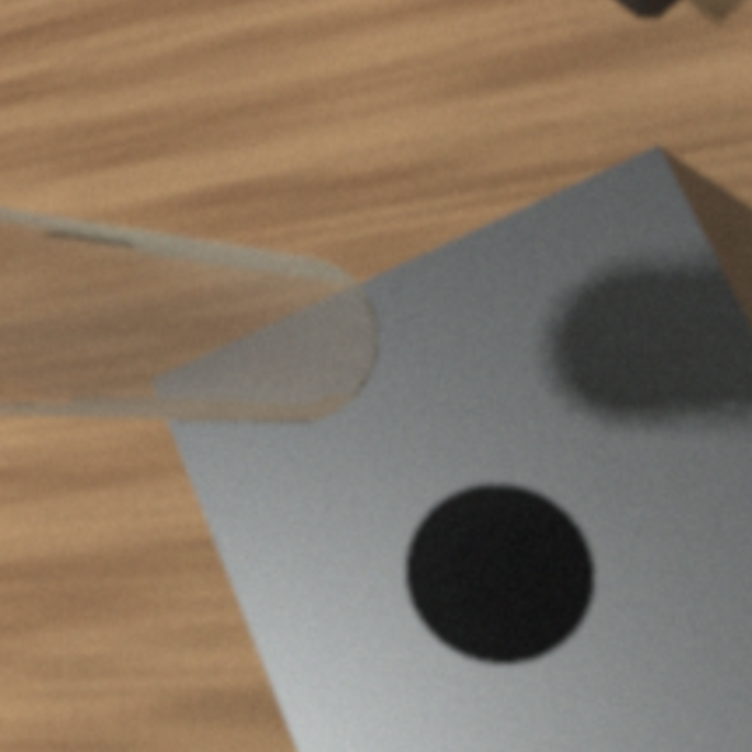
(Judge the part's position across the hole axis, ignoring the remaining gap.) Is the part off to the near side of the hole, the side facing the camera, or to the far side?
far
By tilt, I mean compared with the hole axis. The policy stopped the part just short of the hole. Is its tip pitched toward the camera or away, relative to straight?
Its tip is pitched away from the camera.
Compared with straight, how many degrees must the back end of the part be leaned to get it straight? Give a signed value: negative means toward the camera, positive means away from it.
+2.3°
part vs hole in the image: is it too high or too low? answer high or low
high
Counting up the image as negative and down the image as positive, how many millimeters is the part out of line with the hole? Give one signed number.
-11.5 mm
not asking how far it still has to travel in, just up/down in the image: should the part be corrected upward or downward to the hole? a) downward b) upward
a
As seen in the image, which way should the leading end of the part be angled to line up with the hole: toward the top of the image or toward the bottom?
bottom
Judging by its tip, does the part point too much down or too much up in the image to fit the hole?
up
